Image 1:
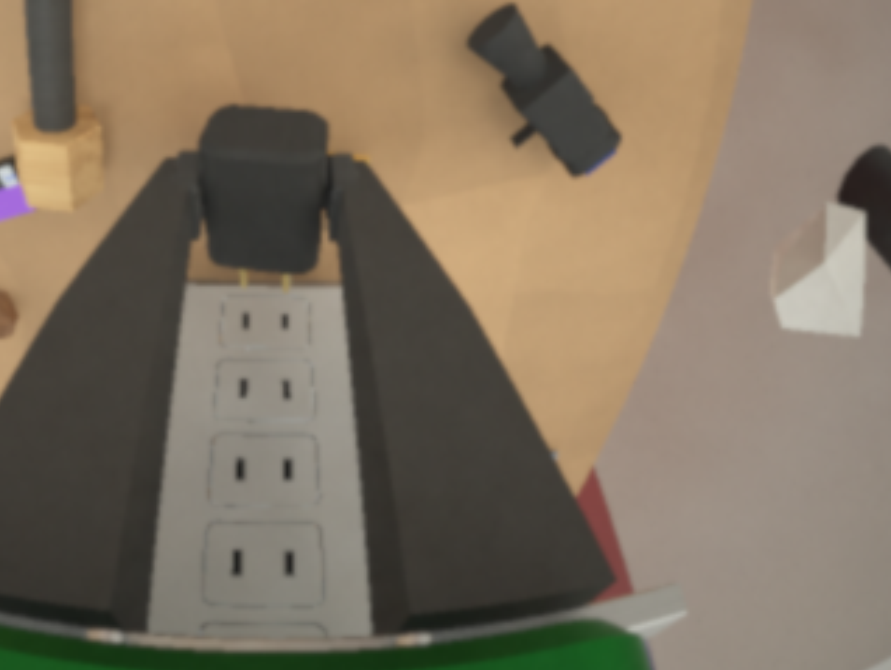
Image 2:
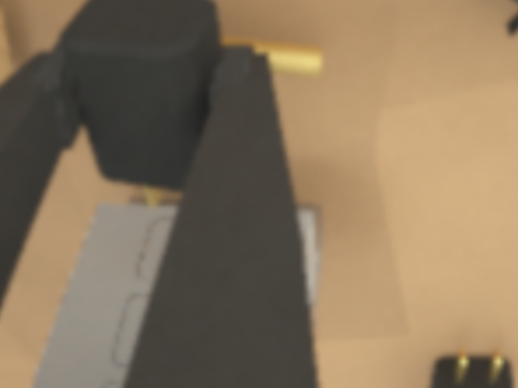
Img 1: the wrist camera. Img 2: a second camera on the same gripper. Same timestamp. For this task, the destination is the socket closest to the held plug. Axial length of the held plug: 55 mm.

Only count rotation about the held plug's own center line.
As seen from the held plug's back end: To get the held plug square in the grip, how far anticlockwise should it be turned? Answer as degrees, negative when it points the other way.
+9
